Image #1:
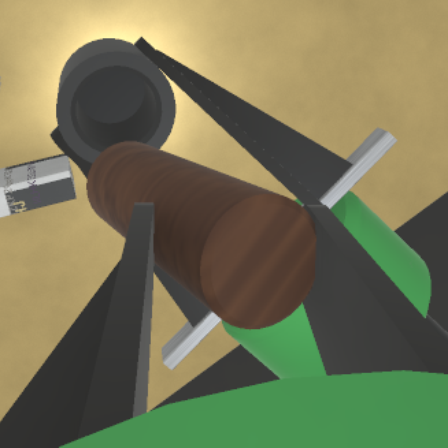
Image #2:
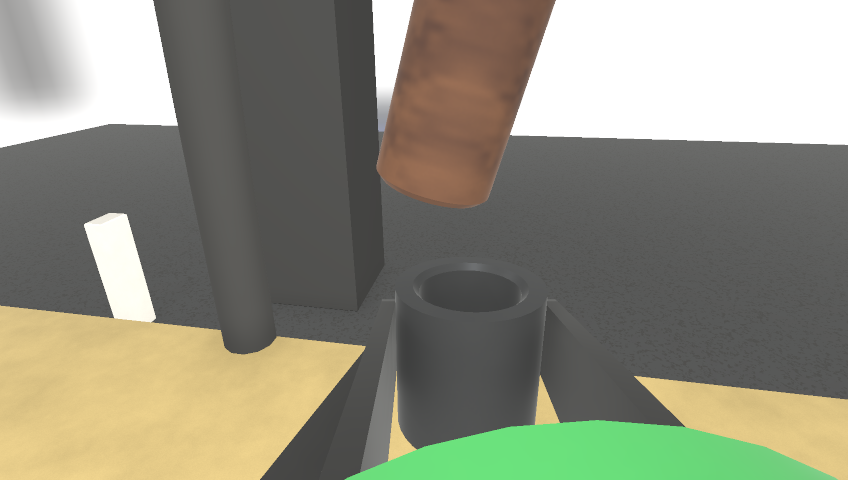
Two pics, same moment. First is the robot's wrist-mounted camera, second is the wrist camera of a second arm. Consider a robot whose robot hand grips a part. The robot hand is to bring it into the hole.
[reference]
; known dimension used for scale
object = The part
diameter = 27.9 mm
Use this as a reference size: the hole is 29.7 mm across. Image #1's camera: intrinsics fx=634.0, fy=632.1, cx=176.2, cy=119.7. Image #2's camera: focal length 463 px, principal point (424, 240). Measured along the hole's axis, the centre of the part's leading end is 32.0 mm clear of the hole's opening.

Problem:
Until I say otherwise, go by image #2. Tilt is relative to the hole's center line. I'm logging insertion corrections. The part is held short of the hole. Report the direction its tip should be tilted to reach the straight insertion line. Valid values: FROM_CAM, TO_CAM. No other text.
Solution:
TO_CAM
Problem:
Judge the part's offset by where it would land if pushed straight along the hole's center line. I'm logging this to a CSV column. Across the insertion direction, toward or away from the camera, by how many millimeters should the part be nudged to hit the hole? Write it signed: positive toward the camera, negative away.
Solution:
-13.2
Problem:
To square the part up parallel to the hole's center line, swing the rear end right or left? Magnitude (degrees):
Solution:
left, 15°
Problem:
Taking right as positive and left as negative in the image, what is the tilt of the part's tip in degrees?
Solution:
-15°
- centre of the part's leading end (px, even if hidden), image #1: (127, 182)
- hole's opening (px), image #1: (116, 110)
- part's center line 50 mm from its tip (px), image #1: (190, 219)
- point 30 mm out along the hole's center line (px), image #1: (122, 130)
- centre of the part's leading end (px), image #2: (431, 186)
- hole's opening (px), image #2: (470, 284)
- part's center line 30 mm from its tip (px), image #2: (467, 57)
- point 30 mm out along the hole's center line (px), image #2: (474, 183)
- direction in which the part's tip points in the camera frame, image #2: [-0.25, 0.88, 0.41]
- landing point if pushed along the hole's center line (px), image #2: (430, 304)
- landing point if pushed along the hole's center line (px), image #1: (120, 155)
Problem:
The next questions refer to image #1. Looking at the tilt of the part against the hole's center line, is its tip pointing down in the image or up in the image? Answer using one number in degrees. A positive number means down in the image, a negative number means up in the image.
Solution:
7
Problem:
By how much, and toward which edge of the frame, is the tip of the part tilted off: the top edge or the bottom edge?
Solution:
7° toward the bottom edge
